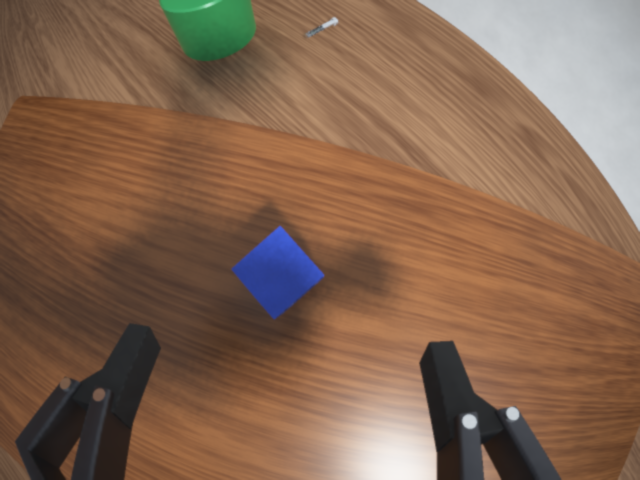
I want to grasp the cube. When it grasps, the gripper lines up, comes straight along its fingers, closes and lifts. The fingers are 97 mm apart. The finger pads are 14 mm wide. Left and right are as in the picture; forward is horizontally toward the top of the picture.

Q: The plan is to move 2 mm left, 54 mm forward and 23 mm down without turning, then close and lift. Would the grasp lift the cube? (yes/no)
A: no
